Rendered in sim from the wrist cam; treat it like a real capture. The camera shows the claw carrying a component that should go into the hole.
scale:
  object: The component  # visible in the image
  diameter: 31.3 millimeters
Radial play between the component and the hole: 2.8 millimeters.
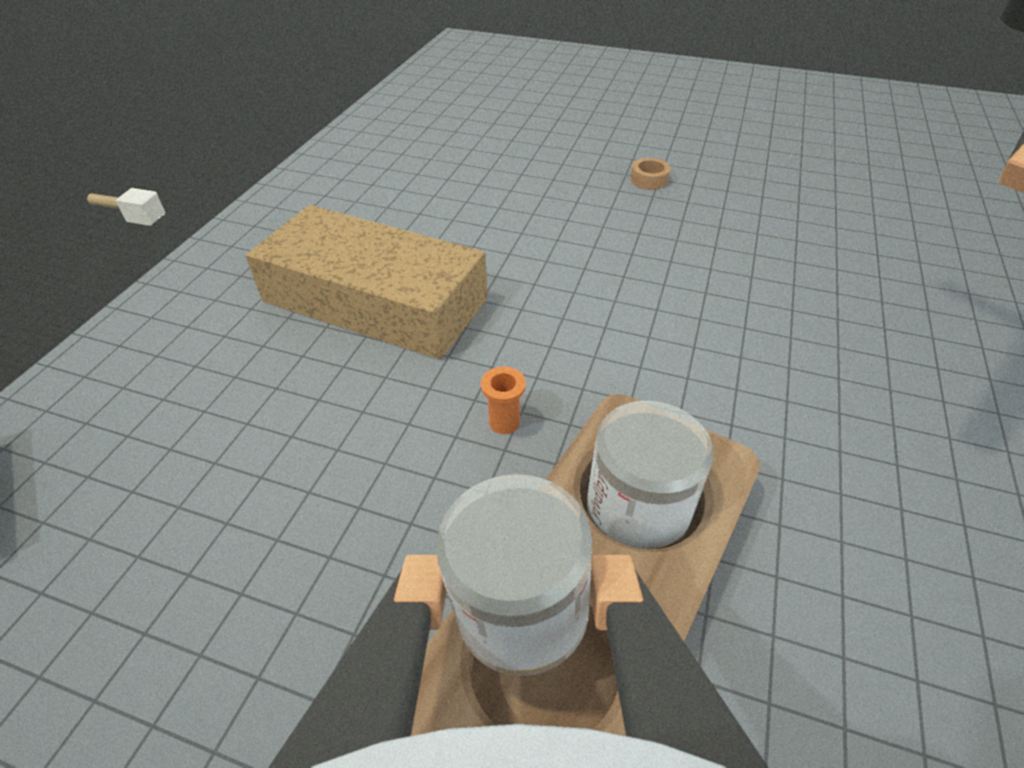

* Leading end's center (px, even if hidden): (523, 610)
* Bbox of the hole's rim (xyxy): [468, 585, 621, 742]
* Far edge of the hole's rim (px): (547, 585)
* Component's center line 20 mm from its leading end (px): (518, 572)
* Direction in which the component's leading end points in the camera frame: [0.06, 0.68, 0.73]
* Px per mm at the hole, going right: 4.1
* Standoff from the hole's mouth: 8.9 mm
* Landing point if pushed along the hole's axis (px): (522, 625)
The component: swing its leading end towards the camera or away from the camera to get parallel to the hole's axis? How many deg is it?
1° towards
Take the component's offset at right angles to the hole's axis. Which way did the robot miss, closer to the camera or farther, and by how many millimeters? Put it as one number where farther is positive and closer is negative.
+7.5 mm
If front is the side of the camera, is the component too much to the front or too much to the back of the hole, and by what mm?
Too much to the back, 7.5 mm.
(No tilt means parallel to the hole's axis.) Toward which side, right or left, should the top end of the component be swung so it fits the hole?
right
